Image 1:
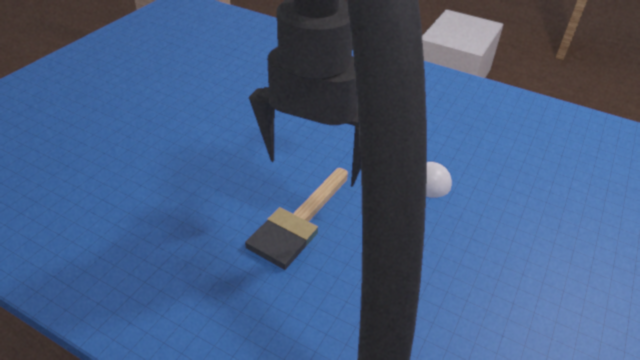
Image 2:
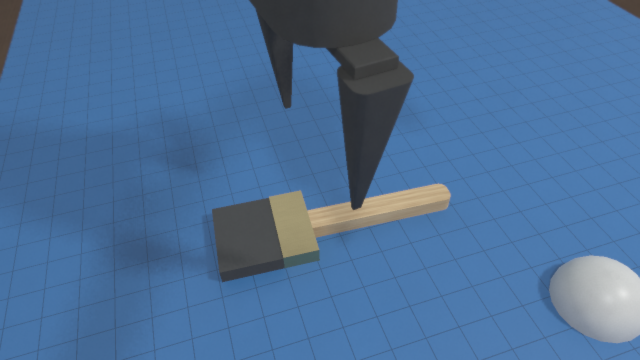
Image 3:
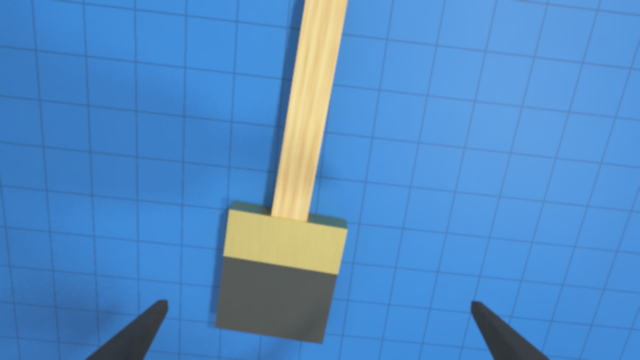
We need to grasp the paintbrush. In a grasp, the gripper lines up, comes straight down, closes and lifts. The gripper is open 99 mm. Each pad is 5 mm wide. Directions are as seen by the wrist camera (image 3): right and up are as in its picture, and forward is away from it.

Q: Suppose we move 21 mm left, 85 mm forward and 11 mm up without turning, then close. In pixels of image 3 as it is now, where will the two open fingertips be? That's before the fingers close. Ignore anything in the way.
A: [185, 237] and [374, 238]

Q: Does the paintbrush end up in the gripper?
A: Yes.

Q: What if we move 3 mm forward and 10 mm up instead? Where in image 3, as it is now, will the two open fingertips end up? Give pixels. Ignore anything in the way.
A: [171, 271] and [467, 273]

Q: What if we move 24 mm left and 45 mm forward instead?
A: [148, 275] and [378, 276]

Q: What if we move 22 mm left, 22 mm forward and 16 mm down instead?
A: [130, 330] and [392, 331]

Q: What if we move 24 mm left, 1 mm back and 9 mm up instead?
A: [94, 276] and [398, 277]

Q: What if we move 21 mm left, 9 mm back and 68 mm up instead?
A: [89, 90] and [412, 91]

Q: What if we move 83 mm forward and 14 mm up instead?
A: [224, 231] and [415, 231]
